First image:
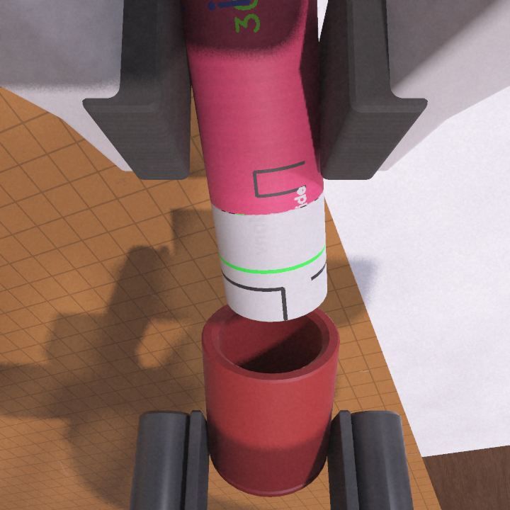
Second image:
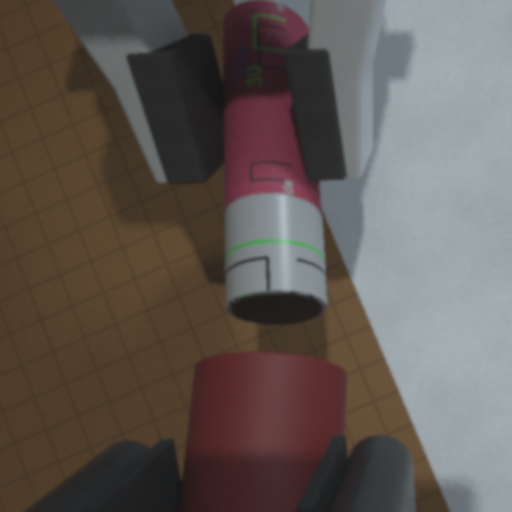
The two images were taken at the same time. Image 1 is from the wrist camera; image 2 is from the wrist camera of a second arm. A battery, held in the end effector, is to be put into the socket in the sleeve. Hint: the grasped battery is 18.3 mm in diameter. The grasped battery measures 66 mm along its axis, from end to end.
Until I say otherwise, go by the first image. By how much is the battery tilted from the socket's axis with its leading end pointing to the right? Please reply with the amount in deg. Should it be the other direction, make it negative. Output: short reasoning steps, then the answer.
Leading end at [276, 292]
30 mm back along its center line: [260, 126]
If it were straight, that would be at [280, 125]
The difference has a component of 20.4 px to the left
At about 6.65 px/mm, that's 20.4 / 6.65 = 3.1 mm
Its tail end leans asin(3.1 / 30) = 6° that way, so its leading end points to the right
Answer: +6
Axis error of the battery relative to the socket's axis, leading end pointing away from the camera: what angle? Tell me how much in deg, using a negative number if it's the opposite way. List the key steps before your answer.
If it were straight, the battery would be seen about 56° from end-on
It's seen about 56° from end-on
Its tail end leans 56 - 56 = 0°
Answer: 0
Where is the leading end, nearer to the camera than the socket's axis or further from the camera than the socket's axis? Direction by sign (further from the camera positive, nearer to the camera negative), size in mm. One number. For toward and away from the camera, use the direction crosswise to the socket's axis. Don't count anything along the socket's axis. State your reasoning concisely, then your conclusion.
The first image: leading end at [276, 292], socket at [270, 332]
The second image: leading end at [278, 310], socket at [273, 370]
Let g be the gap along the axis, d the offset away from the first image's camera, and s the offset to the right in the first image
s ≈ 0.9 mm
In the first image it looks 7.2 mm out along the axis: 0.79 g + 0.62 d = 7.2
In the second image it looks 11.4 mm out along the axis: 0.97 g - 0.22 d + 0.09 s = 11.4
Solving: g = 11.1 mm, d = -2.5 mm
Answer: -2.5
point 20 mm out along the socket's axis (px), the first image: [272, 242]
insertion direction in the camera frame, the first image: [0.00, 0.87, 0.49]
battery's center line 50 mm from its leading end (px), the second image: [269, 90]
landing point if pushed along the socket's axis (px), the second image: [273, 367]
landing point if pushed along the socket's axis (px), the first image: [275, 340]
